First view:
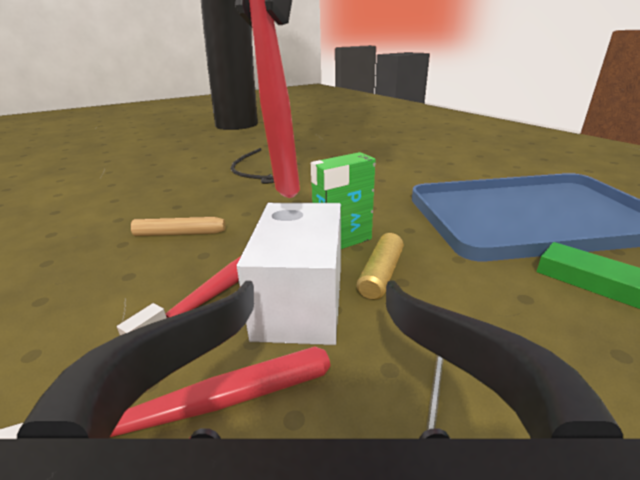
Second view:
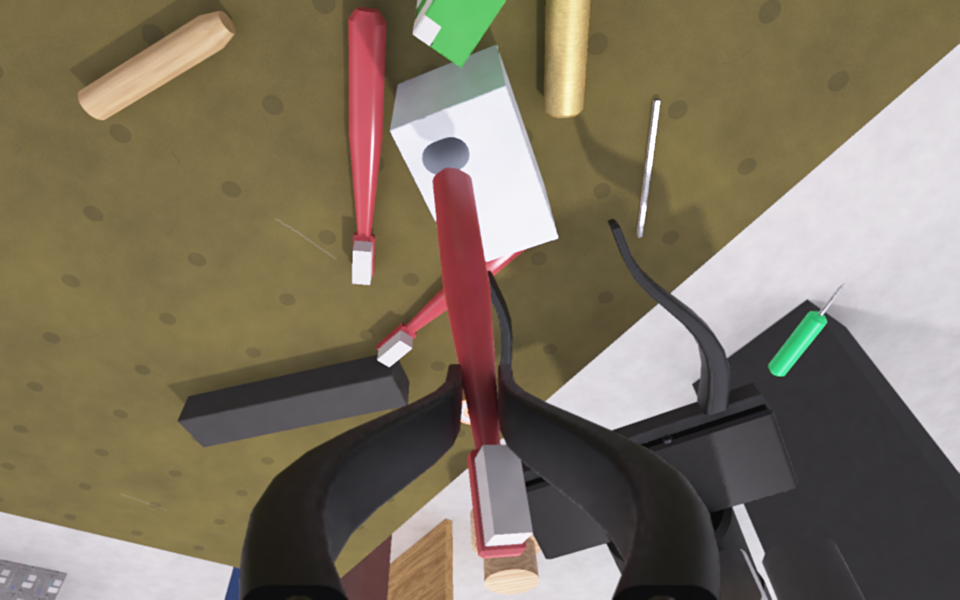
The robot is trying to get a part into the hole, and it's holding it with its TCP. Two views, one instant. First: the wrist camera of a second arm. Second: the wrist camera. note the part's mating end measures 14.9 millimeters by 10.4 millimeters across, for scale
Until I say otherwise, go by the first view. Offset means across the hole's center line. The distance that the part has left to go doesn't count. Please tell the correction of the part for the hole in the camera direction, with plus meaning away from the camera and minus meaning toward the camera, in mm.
+1.3 mm
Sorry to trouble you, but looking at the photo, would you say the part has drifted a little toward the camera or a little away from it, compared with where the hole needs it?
toward
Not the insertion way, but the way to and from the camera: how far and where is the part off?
1.3 mm too close to the camera
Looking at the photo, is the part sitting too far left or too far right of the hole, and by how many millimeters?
Too far right, 1.6 mm
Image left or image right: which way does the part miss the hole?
Image right
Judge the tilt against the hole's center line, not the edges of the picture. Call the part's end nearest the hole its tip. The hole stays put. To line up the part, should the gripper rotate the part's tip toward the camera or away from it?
Rotate the tip 14° toward the camera.
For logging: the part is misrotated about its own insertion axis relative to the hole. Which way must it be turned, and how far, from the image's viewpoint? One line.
counterclockwise 32 degrees
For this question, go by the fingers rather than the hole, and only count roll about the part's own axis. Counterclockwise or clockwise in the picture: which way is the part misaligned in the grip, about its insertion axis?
clockwise
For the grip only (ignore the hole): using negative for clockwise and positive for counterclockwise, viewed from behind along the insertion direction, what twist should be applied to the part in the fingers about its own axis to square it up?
13°
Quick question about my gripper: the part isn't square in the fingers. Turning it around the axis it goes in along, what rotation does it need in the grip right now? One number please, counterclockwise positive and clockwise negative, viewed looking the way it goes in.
13°
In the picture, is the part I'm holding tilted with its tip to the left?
No
